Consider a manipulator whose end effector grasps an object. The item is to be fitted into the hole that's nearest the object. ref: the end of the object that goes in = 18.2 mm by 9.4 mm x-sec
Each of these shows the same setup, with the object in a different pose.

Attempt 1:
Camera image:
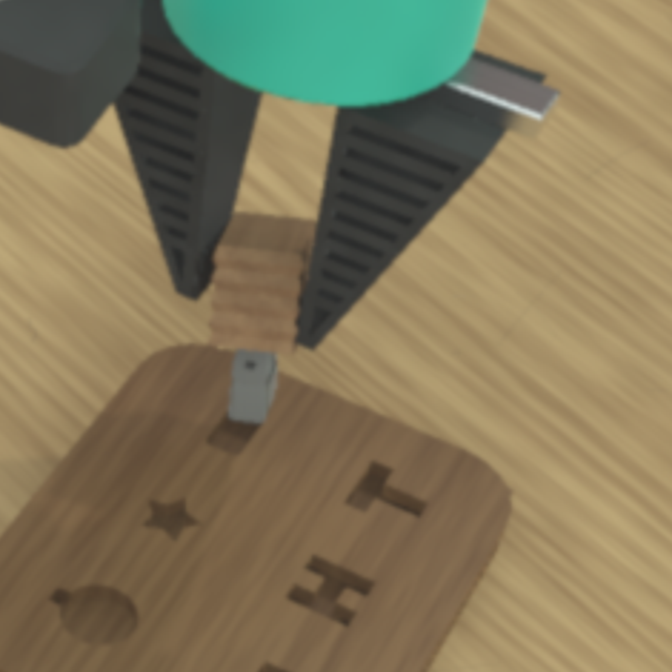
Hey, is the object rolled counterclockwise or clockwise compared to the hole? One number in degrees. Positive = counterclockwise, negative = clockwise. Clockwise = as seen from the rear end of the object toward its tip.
14
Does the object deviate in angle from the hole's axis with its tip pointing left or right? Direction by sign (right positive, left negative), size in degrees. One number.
6
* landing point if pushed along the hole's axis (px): (244, 438)

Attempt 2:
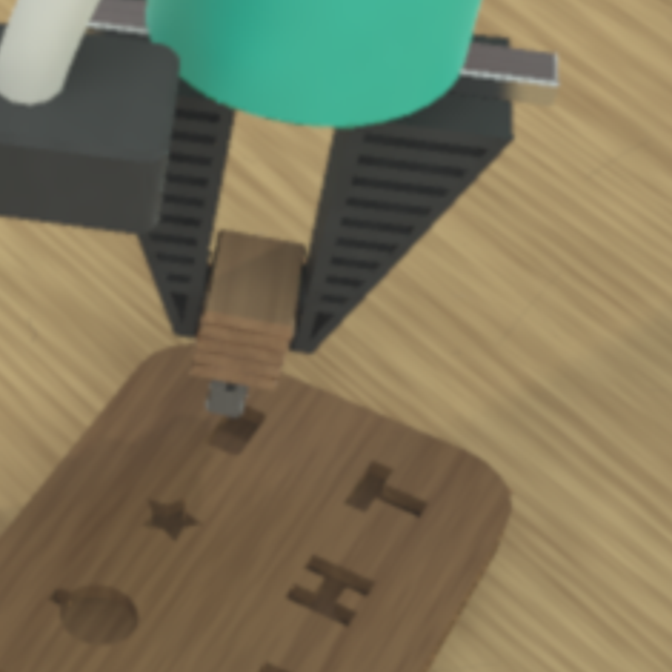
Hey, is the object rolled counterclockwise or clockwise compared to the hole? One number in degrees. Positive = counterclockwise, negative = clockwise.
20
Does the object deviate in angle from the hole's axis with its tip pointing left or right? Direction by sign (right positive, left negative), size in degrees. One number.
-2
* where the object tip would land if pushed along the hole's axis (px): (220, 421)

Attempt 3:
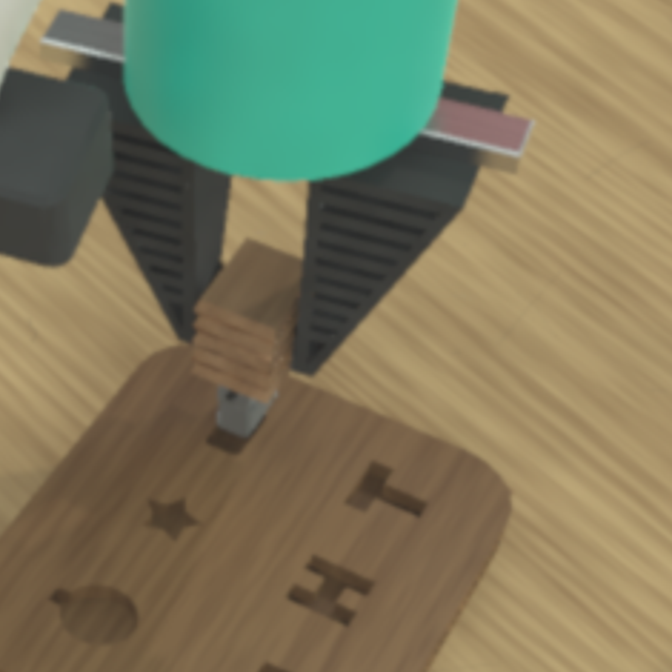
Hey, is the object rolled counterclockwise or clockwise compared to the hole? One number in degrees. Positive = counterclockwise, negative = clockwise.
-1
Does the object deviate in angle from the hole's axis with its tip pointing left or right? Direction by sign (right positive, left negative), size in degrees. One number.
4
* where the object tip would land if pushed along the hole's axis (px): (245, 416)

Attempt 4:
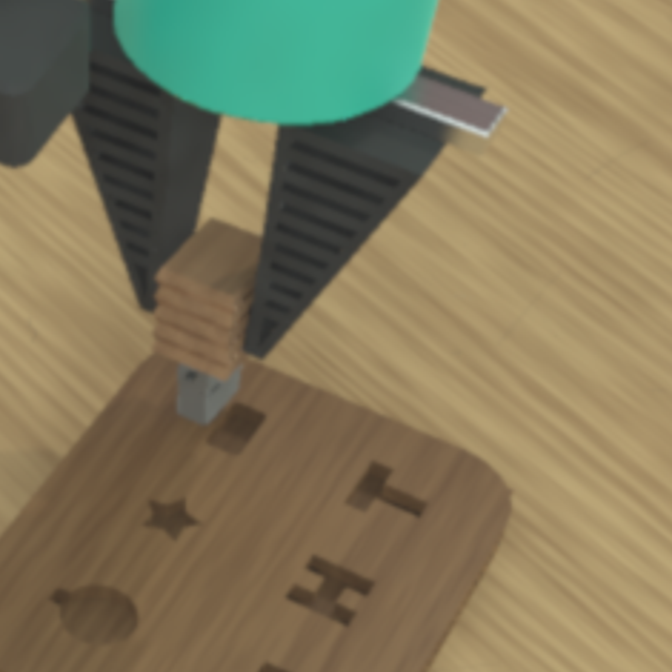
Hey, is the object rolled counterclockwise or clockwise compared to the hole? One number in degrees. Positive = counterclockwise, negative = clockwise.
-4
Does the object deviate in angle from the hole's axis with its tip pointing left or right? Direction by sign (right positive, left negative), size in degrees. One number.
4
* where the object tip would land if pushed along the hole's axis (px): (205, 413)

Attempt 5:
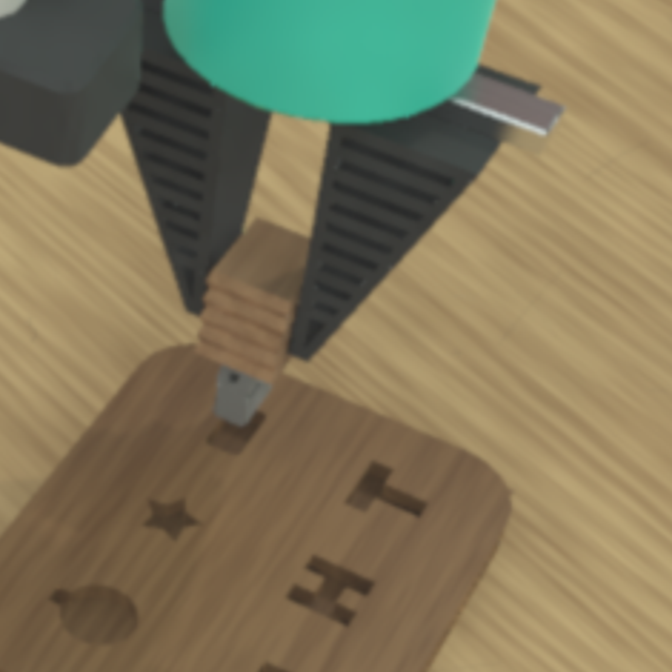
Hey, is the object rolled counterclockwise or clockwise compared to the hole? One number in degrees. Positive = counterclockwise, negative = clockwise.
0
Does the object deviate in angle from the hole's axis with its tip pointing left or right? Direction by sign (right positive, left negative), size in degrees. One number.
0
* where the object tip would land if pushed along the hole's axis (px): (236, 428)

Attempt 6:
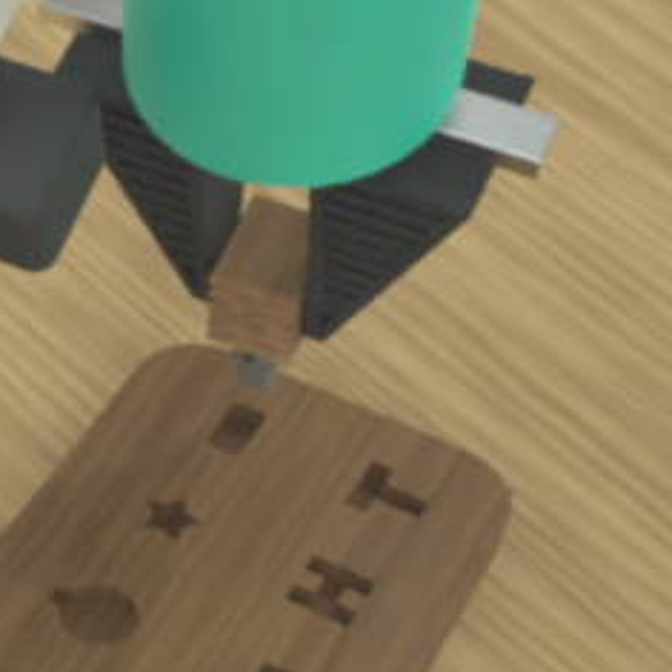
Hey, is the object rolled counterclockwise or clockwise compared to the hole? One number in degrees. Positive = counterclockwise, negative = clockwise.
4
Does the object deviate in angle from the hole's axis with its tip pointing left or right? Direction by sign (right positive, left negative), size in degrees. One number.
4
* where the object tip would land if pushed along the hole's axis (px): (247, 433)

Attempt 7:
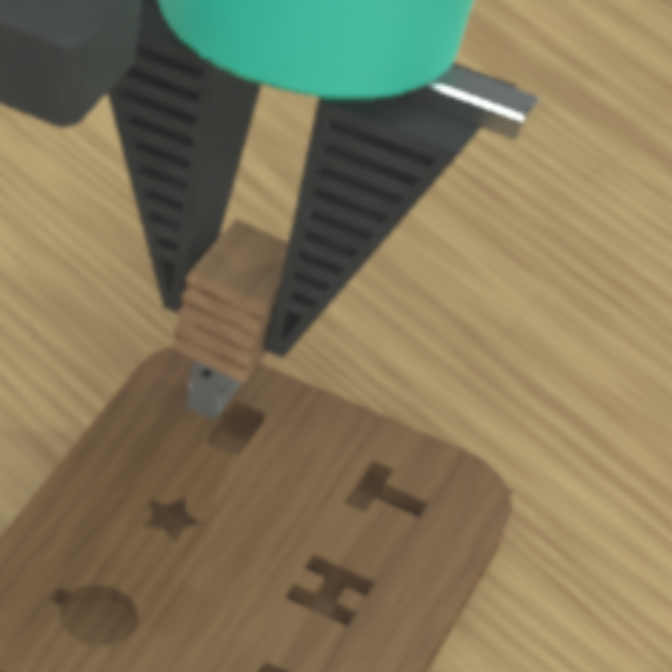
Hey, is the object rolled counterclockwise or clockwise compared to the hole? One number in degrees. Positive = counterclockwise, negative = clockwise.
0
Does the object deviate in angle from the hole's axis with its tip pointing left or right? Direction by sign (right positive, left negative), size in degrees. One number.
-3
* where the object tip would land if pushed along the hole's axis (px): (212, 396)

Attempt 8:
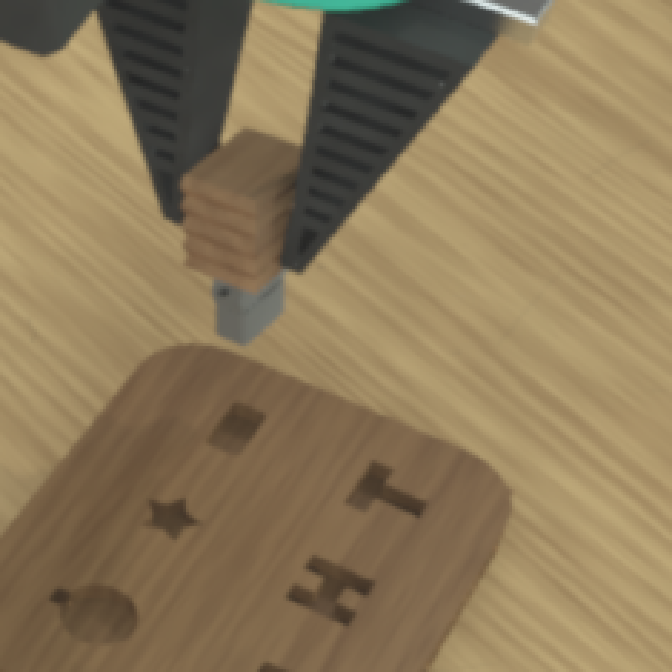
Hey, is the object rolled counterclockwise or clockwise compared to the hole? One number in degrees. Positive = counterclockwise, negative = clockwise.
-10
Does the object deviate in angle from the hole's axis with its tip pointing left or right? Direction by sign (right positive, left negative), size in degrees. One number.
10
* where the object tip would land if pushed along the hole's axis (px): (233, 407)
